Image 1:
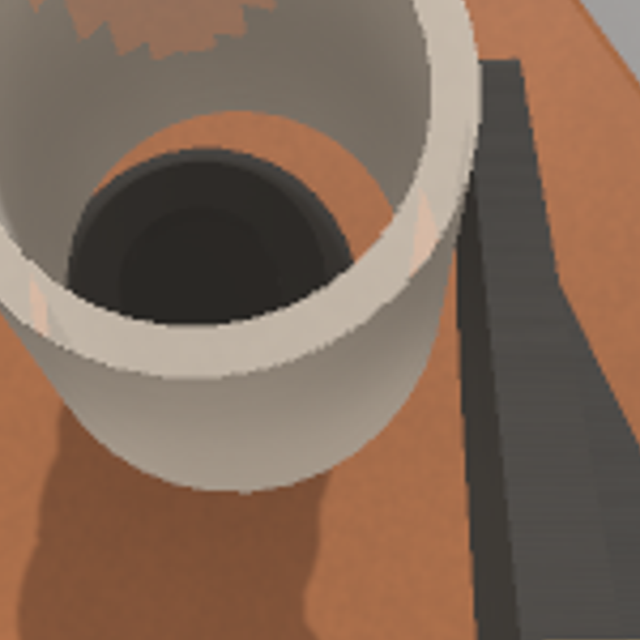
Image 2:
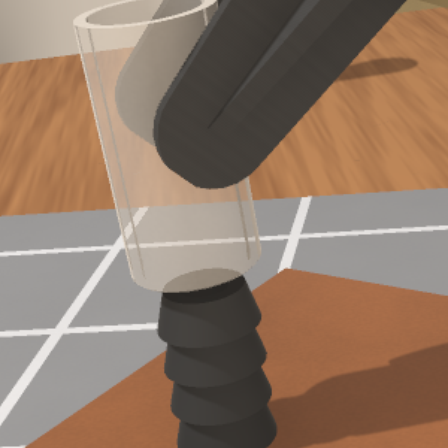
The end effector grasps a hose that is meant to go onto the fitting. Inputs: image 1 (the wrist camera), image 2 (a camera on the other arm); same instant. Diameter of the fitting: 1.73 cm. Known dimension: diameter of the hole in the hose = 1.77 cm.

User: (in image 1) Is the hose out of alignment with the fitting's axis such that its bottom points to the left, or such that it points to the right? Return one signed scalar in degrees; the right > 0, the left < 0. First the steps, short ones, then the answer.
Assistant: Bottom at (237, 279)
30 mm back along its center line: (211, 156)
If it were straight, that would be at (222, 188)
The difference has a component of 11.0 px to the left
At about 24.08 px/mm, that's 11.0 / 24.08 = 0.5 mm
Its top leans asin(0.5 / 30) = 1° that way, so its bottom points to the right
Answer: 1
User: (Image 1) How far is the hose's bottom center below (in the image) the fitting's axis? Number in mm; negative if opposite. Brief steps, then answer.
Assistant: Bottom at (237, 279), fitting at (199, 288)
Gap along the axis ≈ 3.3 mm
Pushed straight on, it lands at (238, 287)
Its miss has a component of 1.3 px toward the top of the picture
Scale that way ≈ 19.21 px/mm
Offset = 1.3 / 19.21 = 0.1 mm
Answer: -0.1
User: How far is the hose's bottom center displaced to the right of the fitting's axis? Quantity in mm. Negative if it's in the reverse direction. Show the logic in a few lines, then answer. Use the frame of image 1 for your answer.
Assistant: Bottom at (237, 279), fitting at (199, 288)
Gap along the axis ≈ 3.3 mm
Pushed straight on, it lands at (238, 287)
Its miss has a component of 38.8 px to the right
Scale that way ≈ 18.96 px/mm
Offset = 38.8 / 18.96 = 2.0 mm
Answer: 2.0
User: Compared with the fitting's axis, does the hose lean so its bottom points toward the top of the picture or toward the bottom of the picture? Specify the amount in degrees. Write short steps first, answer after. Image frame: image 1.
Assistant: Bottom at (237, 279)
30 mm back along its center line: (211, 156)
If it were straight, that would be at (222, 188)
The difference has a component of 32.0 px toward the top of the picture
At about 24.09 px/mm, that's 32.0 / 24.09 = 1.3 mm
Its top leans asin(1.3 / 30) = 2° that way, so its bottom points toward the bottom of the picture
Answer: 2 degrees down
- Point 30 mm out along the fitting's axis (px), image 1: (176, 202)
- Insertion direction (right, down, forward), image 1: [-0.02, 0.32, 0.95]
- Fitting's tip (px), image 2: (203, 285)
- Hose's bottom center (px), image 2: (196, 262)
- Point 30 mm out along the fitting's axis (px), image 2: (175, 107)
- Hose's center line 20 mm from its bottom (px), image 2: (173, 147)
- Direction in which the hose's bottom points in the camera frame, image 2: [0.13, 0.91, 0.38]
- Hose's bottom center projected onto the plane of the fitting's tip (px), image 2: (199, 281)
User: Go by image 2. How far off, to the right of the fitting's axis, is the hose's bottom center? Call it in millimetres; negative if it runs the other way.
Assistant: -0.5
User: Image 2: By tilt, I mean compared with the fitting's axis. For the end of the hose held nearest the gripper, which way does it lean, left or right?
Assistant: left
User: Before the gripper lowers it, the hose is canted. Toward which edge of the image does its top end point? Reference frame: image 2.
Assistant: Left
